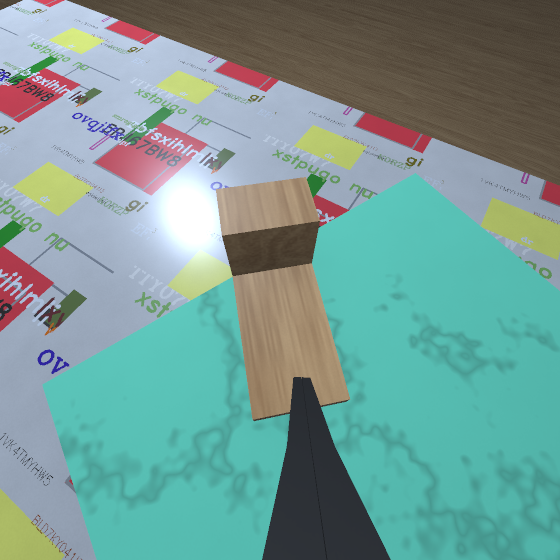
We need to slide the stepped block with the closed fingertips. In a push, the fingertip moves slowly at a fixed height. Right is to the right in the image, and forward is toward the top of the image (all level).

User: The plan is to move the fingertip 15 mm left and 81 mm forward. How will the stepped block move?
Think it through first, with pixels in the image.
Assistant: The push goes from (301, 381) to (269, 230).
In the image, it goes mostly up.
The center of mass is at (273, 269). Projected to the push's height, it's at (273, 258).
The push's line passes through the center of mass.
Pushing up, through the center of mass, slides it with almost no turn.
Answer: It slides along with almost no turn.
